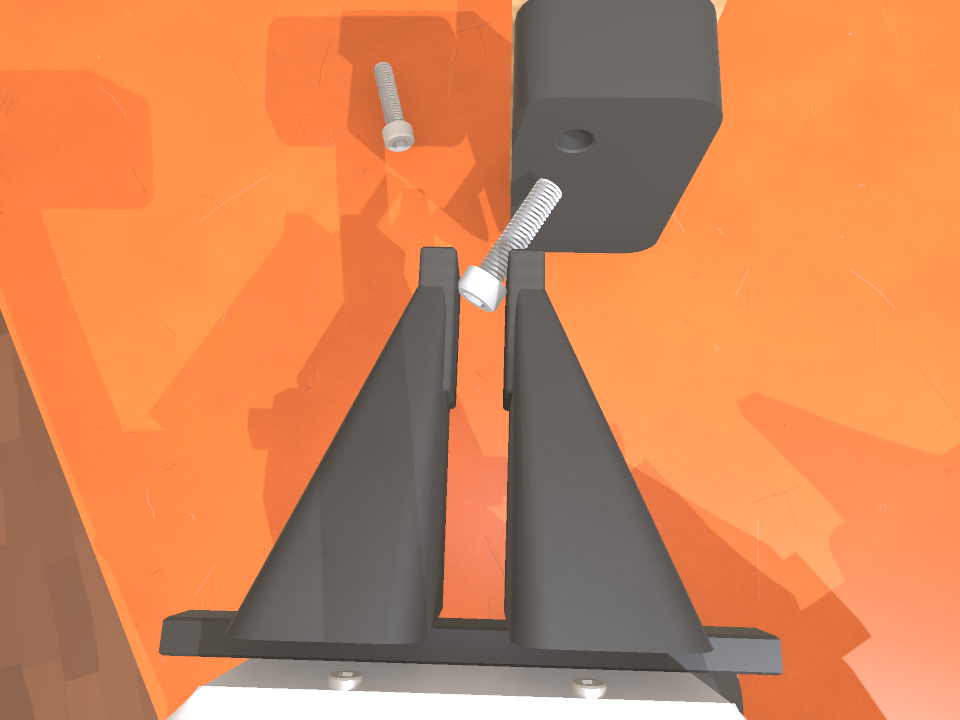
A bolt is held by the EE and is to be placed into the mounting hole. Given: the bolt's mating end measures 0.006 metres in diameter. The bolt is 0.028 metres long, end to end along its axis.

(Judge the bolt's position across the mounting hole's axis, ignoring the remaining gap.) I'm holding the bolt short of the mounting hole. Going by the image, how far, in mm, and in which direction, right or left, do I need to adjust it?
5 mm, right
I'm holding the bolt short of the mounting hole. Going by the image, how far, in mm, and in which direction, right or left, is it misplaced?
5 mm, left
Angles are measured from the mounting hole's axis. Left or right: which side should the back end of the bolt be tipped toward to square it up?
Right
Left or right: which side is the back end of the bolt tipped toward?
Left
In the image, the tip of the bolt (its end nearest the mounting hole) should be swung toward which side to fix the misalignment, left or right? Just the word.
left
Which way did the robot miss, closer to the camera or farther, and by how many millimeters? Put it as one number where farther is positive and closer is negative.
+3 mm
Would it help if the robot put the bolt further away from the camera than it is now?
No
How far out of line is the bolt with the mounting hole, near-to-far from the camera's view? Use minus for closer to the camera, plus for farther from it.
+3 mm
